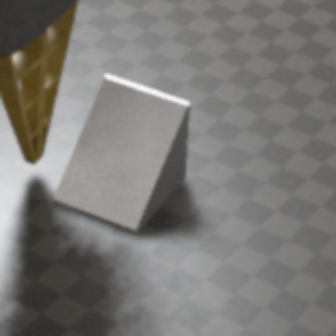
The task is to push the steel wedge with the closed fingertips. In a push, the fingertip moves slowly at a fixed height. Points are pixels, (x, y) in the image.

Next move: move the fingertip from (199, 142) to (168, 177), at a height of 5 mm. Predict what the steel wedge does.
It slides, and turns clockwise by about 40° (seen from above).
